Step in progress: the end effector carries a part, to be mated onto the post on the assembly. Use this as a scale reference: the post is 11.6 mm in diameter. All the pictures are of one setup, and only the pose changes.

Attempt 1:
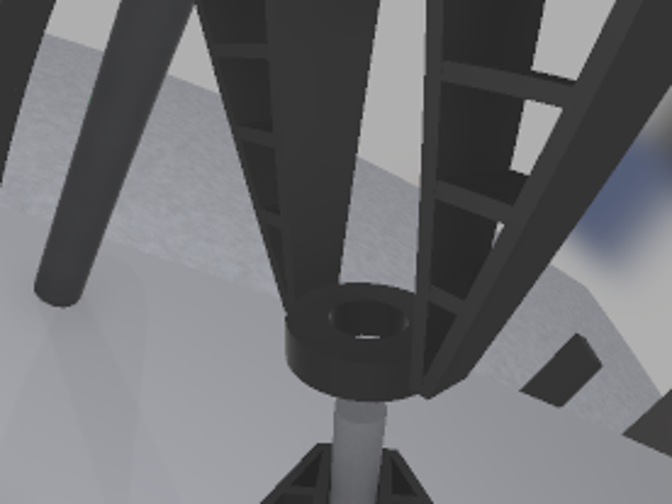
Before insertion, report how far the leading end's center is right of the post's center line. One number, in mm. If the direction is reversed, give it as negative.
0.0
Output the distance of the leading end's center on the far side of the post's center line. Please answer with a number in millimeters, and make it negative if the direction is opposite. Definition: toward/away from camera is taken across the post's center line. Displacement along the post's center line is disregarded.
0.0
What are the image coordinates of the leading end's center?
(365, 354)
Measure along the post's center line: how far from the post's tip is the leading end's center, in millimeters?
13.5 mm

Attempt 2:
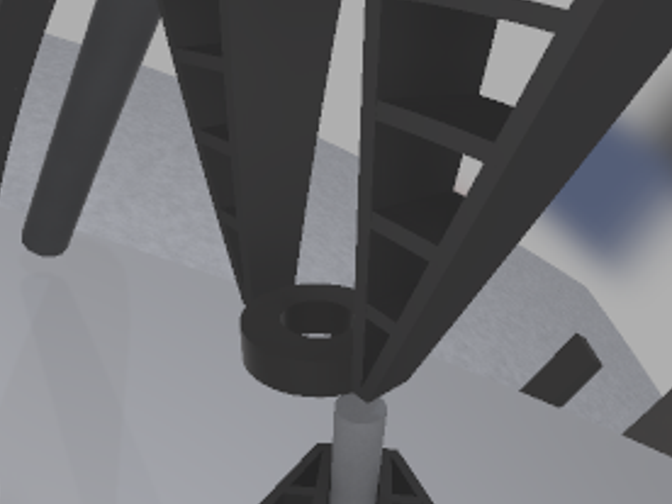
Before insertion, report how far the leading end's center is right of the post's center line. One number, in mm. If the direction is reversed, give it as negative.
-10.1
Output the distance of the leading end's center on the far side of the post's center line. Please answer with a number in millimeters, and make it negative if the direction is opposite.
+5.6
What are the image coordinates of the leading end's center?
(317, 352)
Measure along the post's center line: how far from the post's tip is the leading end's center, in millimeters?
9.9 mm

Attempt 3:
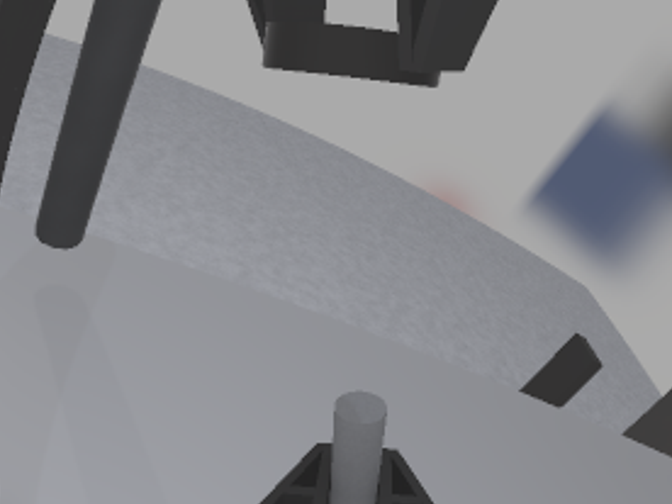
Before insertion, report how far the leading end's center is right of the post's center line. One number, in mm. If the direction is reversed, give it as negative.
-6.7
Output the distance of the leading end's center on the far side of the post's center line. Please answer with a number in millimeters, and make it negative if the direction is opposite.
+12.7
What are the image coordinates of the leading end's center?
(350, 74)
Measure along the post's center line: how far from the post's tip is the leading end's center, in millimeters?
67.4 mm

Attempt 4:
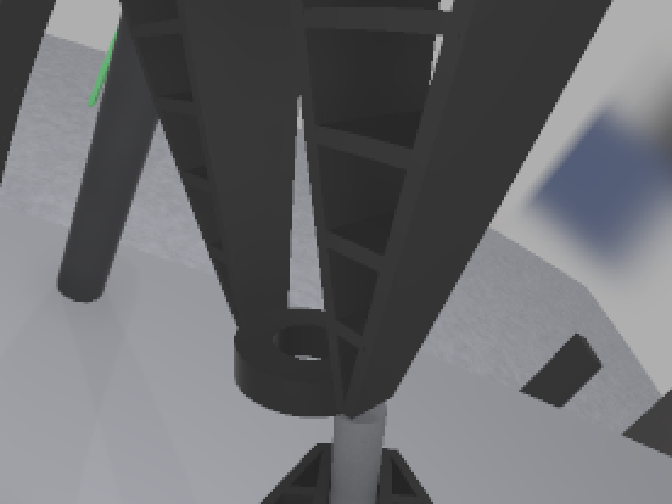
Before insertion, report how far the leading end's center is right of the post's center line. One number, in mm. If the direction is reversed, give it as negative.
-12.4
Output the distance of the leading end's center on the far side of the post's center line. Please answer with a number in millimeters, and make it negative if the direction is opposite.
+6.8
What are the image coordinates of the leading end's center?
(306, 374)
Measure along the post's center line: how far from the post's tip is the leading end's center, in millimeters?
3.1 mm

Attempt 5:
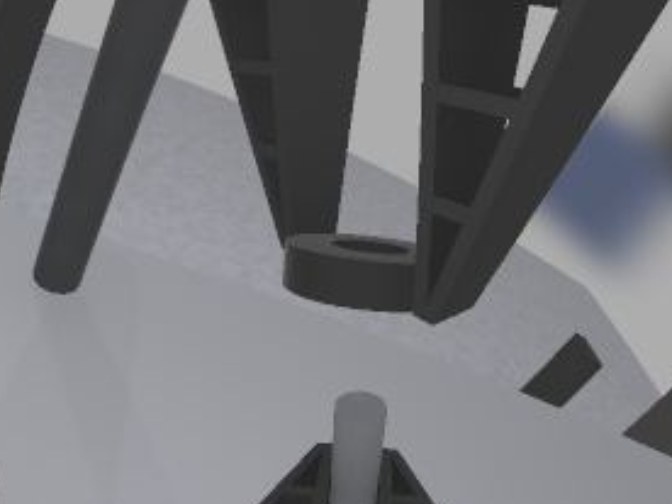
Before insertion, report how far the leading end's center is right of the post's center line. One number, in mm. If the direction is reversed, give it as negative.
-0.9
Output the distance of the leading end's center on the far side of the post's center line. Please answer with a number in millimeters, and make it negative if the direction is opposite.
+1.9
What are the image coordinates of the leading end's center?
(366, 289)
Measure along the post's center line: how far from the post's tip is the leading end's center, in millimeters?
27.3 mm

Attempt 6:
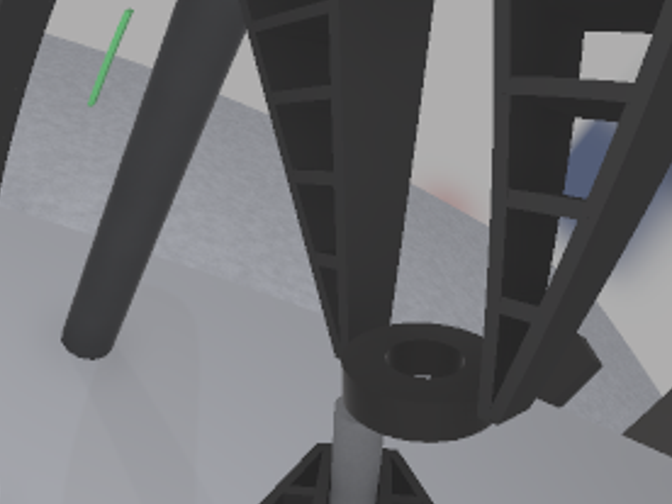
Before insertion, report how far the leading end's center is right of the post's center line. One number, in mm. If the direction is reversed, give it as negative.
+12.6
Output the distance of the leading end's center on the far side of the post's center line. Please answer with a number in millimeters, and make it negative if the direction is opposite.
-4.9
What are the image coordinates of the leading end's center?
(422, 395)
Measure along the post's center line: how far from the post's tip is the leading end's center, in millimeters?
8.8 mm

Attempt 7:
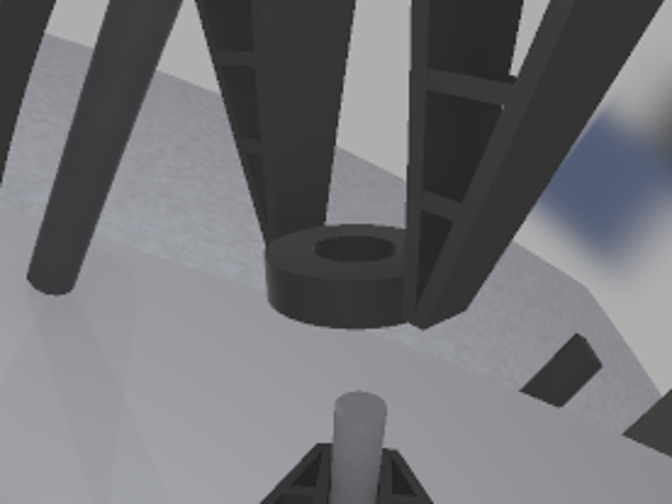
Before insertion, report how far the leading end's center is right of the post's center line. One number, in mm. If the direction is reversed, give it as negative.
-2.9
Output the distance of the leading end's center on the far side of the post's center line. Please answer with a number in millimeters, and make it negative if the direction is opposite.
-3.3
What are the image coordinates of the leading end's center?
(355, 291)
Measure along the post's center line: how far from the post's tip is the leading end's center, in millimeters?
29.3 mm

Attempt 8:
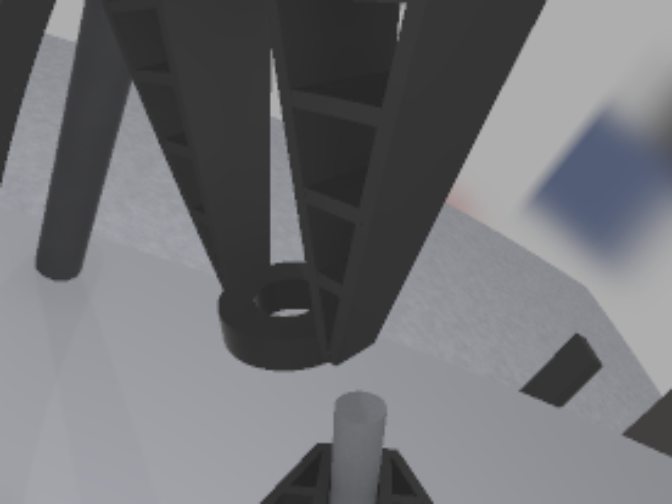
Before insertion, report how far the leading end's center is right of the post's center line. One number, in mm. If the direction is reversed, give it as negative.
-16.2
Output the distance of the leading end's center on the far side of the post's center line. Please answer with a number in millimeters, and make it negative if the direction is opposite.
+17.6
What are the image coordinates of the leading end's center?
(292, 327)
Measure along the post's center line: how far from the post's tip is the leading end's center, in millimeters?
9.1 mm
